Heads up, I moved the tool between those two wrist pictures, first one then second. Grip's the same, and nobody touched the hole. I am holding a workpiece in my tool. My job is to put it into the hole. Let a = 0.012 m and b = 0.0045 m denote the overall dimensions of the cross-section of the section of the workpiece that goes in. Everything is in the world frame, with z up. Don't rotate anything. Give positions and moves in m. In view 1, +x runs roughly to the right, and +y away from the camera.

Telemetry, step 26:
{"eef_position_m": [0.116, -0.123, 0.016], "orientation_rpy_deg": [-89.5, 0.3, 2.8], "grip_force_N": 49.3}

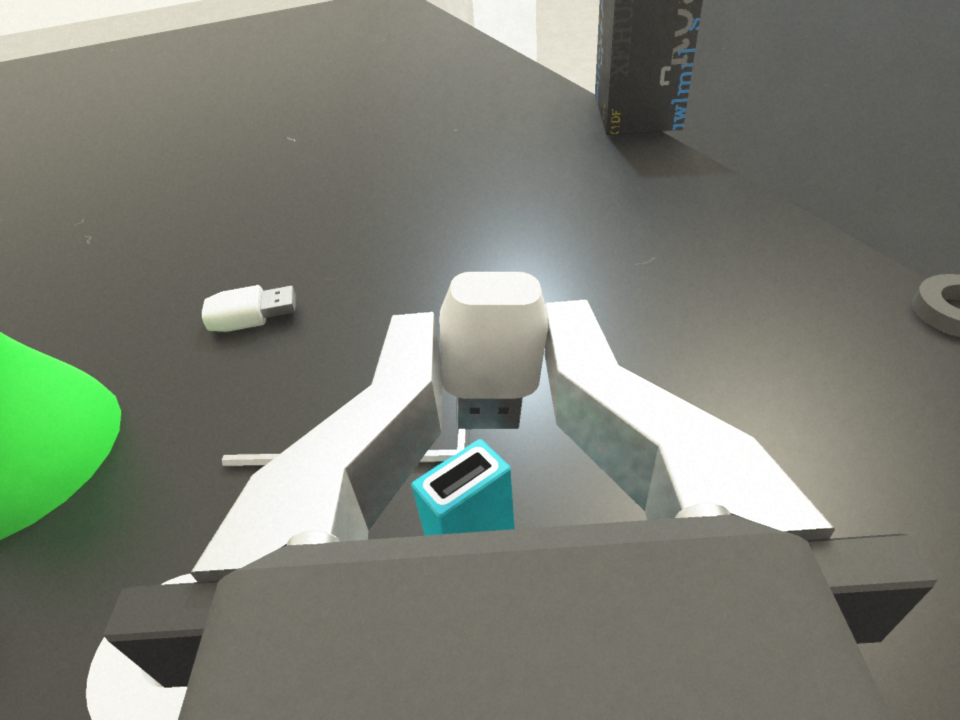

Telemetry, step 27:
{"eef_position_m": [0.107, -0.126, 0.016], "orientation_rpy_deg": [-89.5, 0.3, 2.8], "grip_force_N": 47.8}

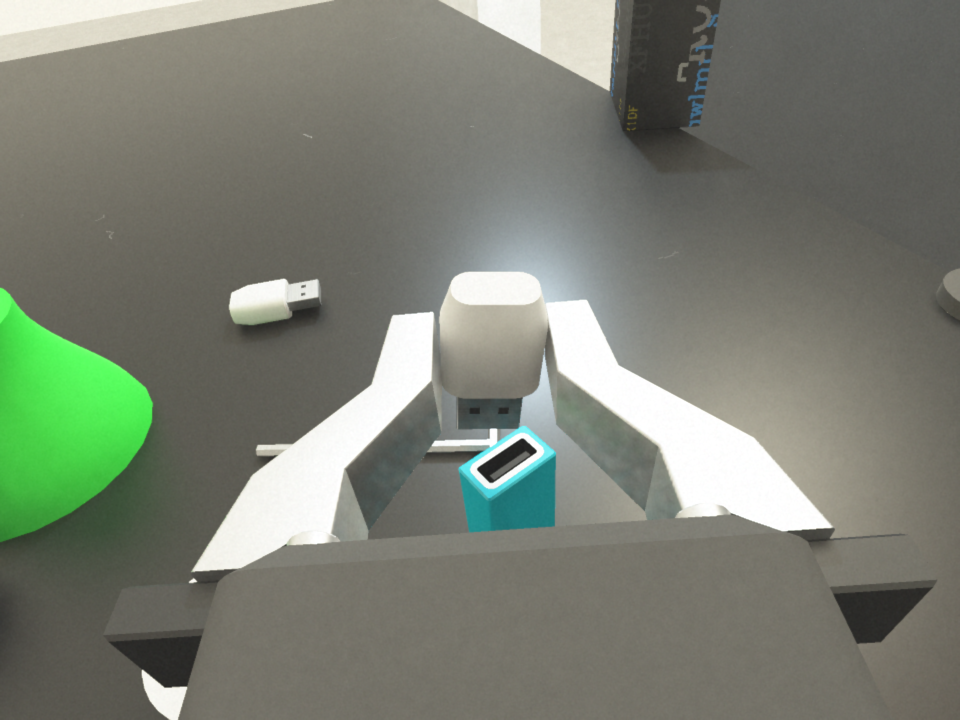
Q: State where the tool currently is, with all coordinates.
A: [0.107, -0.126, 0.016]

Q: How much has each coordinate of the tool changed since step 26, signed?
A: [-0.009, -0.003, 0.000]
